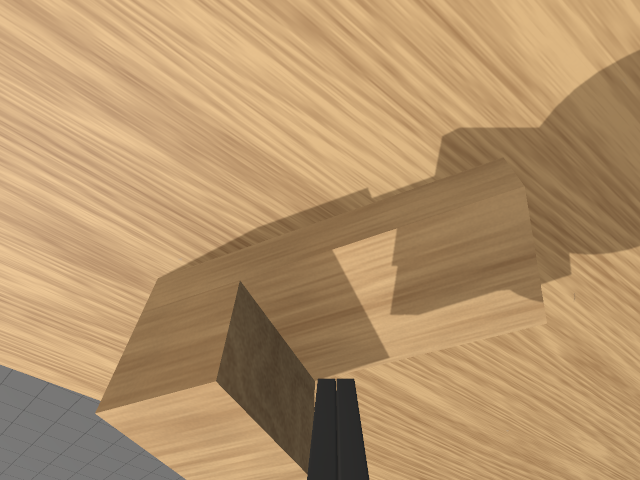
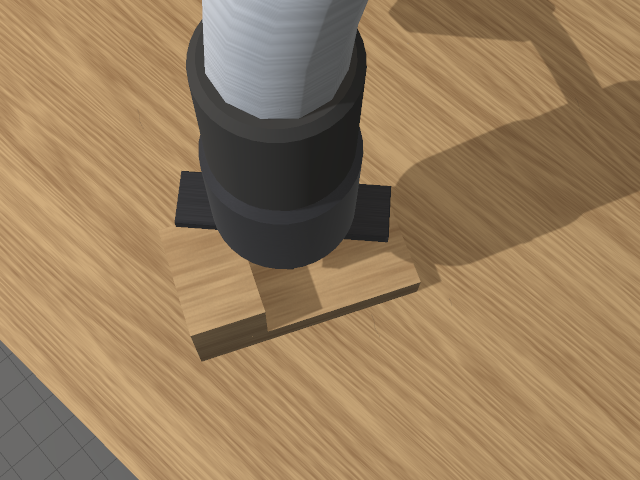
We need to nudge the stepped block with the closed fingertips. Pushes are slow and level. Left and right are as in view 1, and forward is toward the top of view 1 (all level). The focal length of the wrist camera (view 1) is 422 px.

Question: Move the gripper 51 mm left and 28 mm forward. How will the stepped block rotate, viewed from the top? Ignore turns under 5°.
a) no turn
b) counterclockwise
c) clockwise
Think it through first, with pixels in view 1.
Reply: The push goes from (335, 401) to (107, 329).
In view 1, it goes mostly left.
The center of mass is at (299, 335). Projected to the push's height, it's at (294, 414).
The push's line passes above the center of mass.
Pushing left, above the center of mass, turns it counterclockwise.
Answer: b

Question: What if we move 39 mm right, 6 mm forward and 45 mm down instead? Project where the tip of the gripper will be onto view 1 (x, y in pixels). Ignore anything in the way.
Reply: (448, 271)

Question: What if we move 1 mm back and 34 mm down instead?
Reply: (333, 308)

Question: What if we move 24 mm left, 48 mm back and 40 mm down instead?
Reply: (272, 378)

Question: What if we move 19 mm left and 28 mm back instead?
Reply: (271, 452)

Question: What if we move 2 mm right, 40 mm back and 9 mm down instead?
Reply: (338, 443)

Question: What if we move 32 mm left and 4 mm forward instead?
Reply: (209, 391)

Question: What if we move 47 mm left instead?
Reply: (155, 400)

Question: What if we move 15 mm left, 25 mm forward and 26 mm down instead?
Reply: (281, 263)
